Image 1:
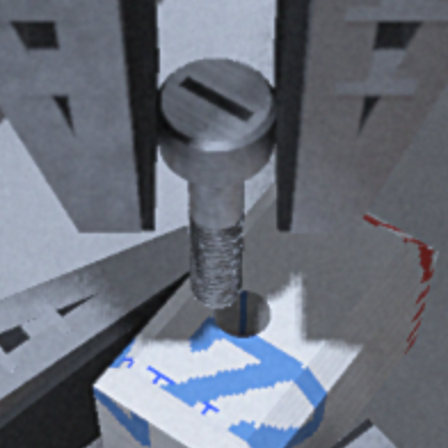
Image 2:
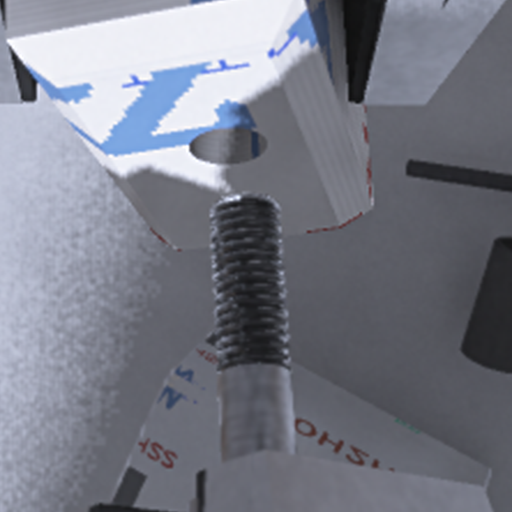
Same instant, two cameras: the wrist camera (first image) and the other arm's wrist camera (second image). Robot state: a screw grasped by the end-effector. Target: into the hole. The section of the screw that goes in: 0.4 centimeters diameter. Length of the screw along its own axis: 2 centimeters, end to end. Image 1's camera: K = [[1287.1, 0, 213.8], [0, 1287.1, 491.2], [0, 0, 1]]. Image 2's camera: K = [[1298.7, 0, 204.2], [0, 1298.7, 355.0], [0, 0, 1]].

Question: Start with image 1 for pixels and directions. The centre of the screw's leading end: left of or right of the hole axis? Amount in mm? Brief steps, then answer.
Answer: Tip at (216, 287), hole at (242, 314)
Gap along the axis ≈ 4.9 mm
Pushed straight in, it lands at (216, 323)
Its miss has a component of 26.1 px left
Scale that way ≈ 12.52 px/mm
Offset = 26.1 / 12.52 = 2.1 mm
=> 2.1 mm left
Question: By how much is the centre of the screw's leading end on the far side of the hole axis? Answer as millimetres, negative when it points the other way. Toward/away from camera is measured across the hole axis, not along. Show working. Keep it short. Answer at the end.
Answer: Image 1: tip at (216, 287), hole at (242, 314)
Image 2: tip at (245, 207), hole at (228, 146)
Let g be the gap along the axis, d the offset away from image 1's camera, and s the offset to the right in image 1
s ≈ -2.1 mm
In image 1 it looks 1.9 mm out along the axis: 0.55 g + 0.83 d + 0.02 s = 1.9
In image 2 it looks 3.3 mm out along the axis: 0.89 g + 0.31 d + 0.34 s = 3.3
Solving: g = 4.8 mm, d = -0.8 mm
=> -0.8
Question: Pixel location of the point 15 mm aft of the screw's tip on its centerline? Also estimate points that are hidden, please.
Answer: (216, 155)
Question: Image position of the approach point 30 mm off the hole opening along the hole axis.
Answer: (251, 29)
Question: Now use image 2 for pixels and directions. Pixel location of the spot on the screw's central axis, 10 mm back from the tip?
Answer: (254, 380)
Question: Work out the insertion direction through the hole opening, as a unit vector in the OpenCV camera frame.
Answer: [-0.04, -0.95, 0.31]
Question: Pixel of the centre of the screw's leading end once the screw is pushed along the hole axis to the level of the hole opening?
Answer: (240, 128)
